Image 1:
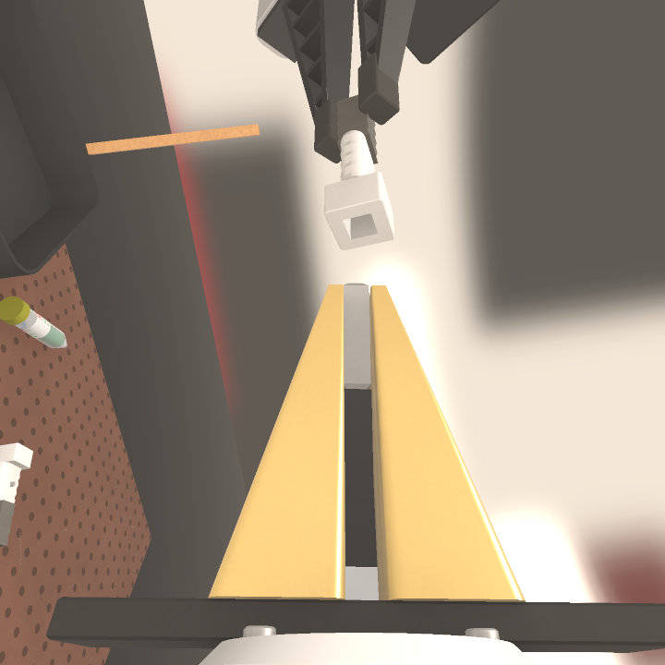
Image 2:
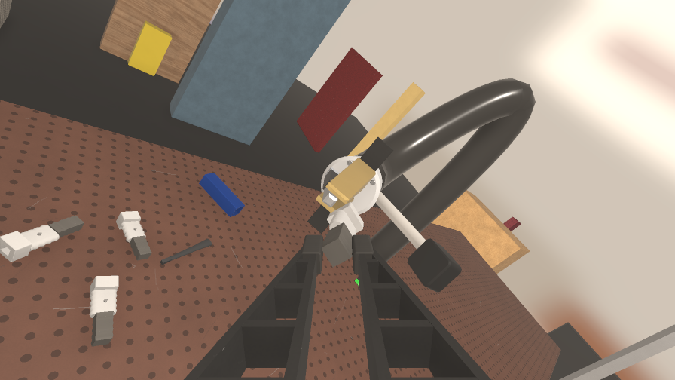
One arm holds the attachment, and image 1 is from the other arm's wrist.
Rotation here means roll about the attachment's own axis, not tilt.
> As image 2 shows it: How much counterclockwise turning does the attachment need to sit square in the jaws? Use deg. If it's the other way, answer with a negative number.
-32
